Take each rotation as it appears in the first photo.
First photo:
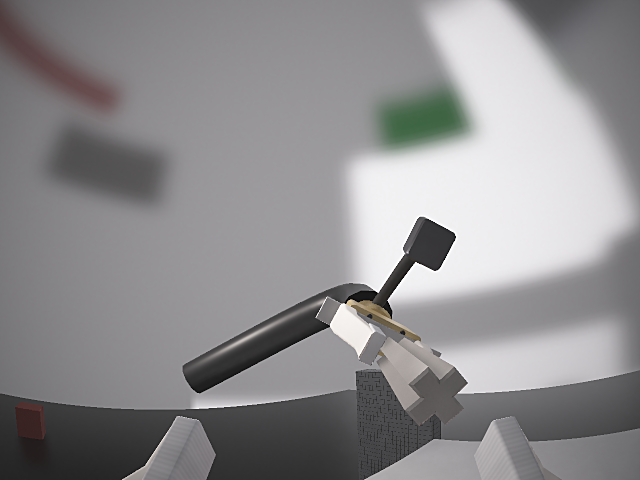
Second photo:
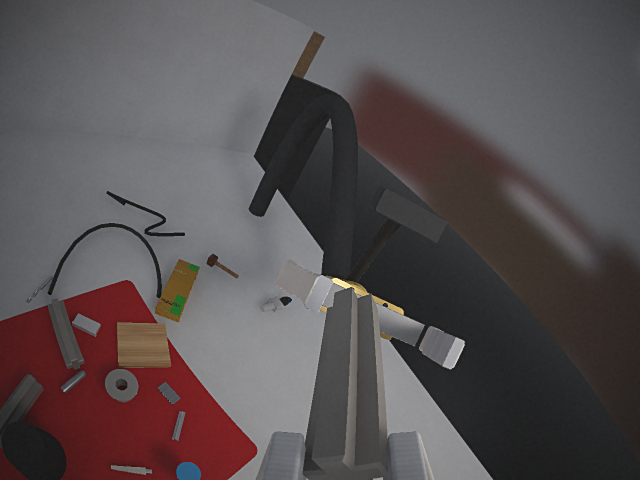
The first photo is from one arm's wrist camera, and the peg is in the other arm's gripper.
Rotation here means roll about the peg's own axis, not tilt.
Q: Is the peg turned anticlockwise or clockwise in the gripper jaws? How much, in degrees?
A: 22° clockwise
